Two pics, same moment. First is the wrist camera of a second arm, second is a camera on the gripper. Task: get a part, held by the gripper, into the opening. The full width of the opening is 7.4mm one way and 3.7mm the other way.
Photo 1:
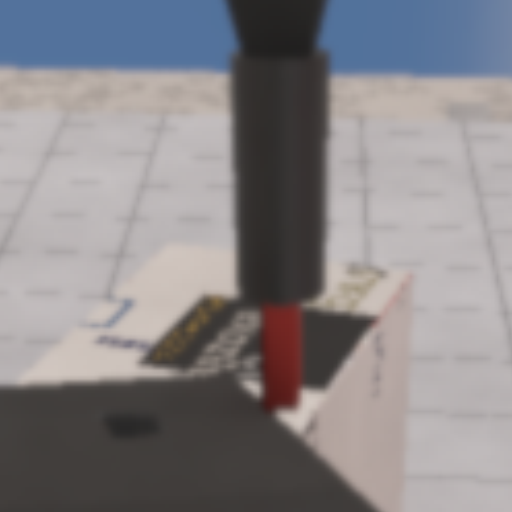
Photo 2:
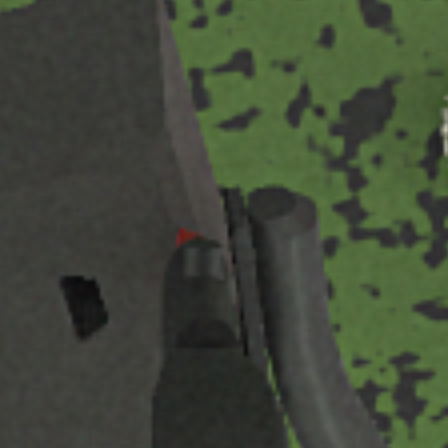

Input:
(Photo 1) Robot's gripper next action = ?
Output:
Roll the part 17 deg counterclockwise, as seen from its back end. Move the part 0.011 m left and 0.005 m to the near side. Then slide it straight in.
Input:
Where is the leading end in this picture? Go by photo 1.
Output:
(282, 404)
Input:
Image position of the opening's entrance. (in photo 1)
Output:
(133, 423)
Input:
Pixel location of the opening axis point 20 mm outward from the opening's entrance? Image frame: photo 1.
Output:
(127, 149)
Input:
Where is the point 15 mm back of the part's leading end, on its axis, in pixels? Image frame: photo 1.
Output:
(280, 204)
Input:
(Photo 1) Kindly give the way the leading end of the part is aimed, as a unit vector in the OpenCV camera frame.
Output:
[0.03, 0.99, 0.15]
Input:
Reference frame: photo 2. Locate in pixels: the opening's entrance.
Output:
(85, 305)
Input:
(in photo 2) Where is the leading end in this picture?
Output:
(192, 255)
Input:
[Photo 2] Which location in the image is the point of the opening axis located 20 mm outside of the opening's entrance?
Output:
(83, 406)
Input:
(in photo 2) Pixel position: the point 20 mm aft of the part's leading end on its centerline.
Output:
(201, 352)
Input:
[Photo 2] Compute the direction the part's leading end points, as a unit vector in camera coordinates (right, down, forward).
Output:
[0.02, -0.40, 0.92]
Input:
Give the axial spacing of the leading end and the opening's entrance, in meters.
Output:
0.000 m
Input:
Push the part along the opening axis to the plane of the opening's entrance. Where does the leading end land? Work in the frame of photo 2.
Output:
(192, 255)
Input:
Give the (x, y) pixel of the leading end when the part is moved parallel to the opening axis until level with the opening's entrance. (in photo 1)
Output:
(282, 406)
